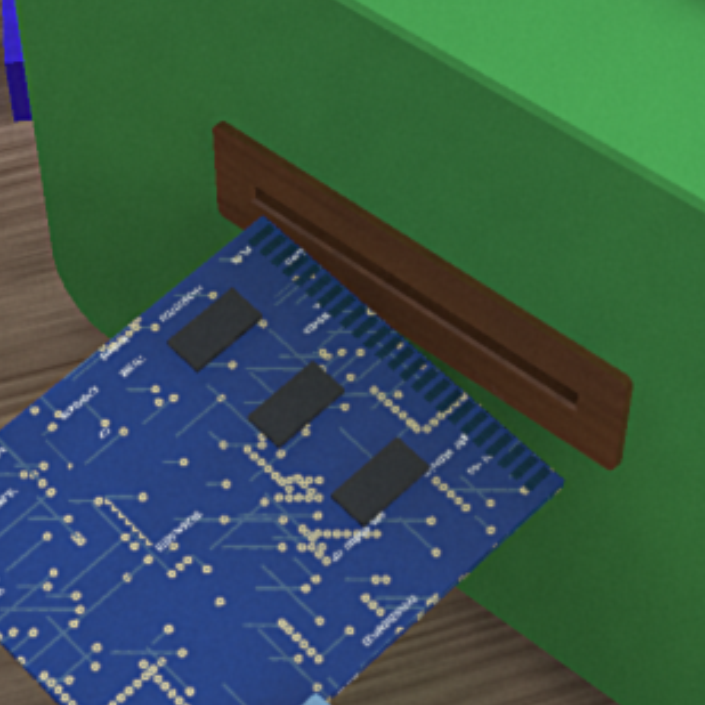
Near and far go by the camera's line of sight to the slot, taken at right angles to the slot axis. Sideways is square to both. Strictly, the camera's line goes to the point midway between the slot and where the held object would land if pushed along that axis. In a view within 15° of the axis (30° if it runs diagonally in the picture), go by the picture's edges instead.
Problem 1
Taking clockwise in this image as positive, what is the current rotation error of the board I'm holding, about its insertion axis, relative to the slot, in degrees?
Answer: +8°
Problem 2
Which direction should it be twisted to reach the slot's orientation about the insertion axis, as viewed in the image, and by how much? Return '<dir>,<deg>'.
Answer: counterclockwise,8
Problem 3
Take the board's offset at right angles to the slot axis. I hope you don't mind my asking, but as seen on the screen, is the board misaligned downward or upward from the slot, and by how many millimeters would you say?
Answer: Downward, 5.1 mm
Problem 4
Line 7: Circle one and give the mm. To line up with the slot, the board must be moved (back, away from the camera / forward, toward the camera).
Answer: Back, away from the camera, 1.3 mm
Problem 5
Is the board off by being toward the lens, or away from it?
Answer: Toward the lens, 1.3 mm.
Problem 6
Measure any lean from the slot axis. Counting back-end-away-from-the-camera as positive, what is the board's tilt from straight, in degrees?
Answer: 11 degrees
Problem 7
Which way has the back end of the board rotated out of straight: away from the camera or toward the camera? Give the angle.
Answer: Away from the camera, 11°
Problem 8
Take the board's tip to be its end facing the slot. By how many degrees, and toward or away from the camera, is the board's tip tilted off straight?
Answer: 11 degrees, toward the camera.
